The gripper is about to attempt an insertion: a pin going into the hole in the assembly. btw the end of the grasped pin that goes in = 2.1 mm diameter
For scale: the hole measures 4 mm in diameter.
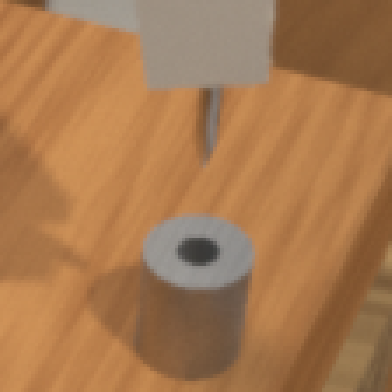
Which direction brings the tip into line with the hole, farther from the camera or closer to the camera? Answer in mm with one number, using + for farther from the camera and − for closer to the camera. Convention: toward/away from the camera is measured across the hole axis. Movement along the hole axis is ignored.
1.6
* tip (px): x=203, y=167
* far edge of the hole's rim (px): x=200, y=237
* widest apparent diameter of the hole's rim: 43 px
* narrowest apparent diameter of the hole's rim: 28 px
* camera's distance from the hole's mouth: 17.4 cm
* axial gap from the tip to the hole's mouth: 10.5 mm
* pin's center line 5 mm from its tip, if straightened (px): x=208, y=118
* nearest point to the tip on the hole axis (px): x=209, y=157
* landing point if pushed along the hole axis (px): x=192, y=262
